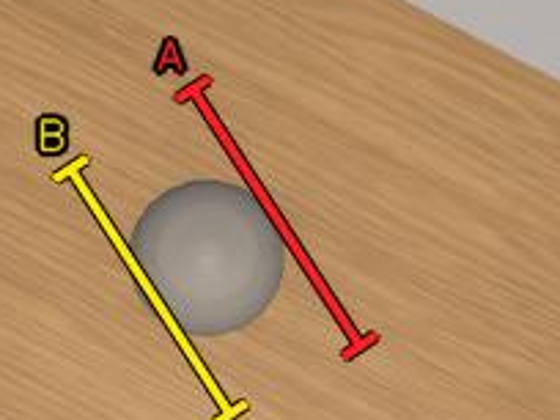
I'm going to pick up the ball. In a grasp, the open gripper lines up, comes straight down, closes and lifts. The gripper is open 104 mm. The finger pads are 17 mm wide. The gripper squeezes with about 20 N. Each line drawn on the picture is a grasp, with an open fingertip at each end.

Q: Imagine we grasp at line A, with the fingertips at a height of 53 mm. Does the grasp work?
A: No.
